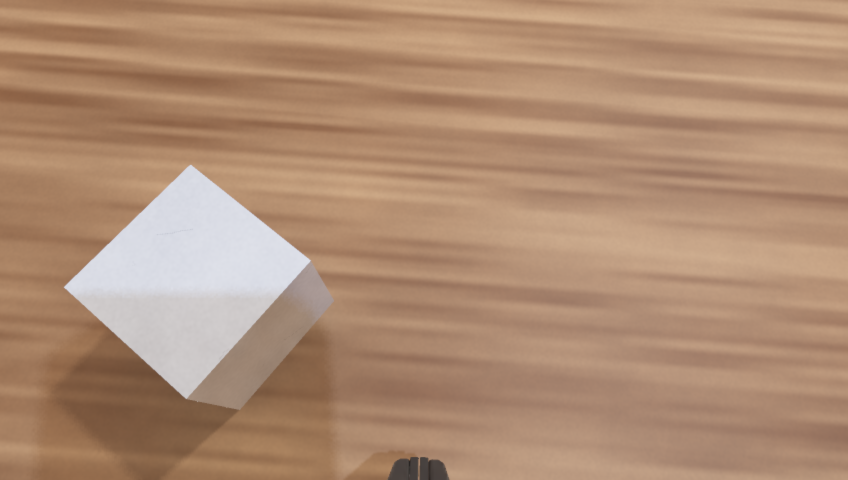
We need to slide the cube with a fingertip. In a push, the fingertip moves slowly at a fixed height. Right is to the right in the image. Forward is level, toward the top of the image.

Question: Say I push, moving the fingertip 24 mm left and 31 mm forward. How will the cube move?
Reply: It slides, and turns counterclockwise by about 15° (seen from above).

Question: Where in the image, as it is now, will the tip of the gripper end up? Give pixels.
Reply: (292, 293)

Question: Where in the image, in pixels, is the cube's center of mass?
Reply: (216, 294)
